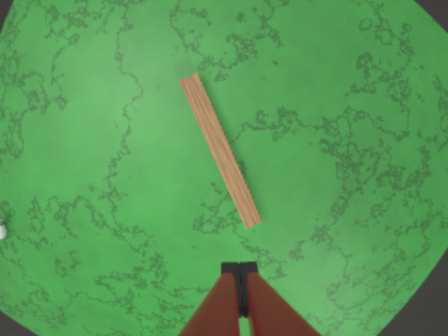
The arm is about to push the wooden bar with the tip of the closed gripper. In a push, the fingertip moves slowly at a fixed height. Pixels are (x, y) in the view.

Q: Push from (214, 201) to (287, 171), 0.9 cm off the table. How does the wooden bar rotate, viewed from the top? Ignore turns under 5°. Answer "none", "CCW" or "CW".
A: CCW
